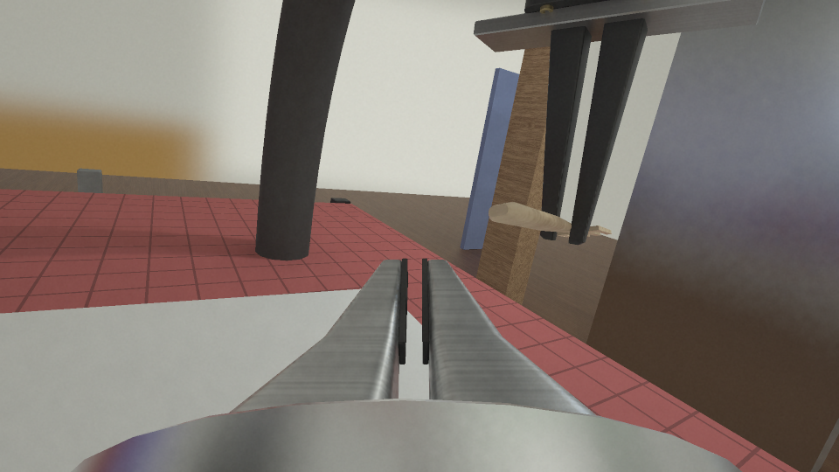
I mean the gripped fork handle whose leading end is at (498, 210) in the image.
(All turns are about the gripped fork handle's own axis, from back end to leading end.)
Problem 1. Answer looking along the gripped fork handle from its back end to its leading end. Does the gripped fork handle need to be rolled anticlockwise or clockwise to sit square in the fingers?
Anticlockwise

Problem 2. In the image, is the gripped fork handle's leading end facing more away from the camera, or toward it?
Toward

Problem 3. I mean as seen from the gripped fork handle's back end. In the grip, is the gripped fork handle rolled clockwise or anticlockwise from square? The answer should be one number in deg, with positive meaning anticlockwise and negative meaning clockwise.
-18

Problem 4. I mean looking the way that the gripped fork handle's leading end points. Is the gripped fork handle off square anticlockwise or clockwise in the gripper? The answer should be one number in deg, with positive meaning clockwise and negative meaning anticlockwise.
18
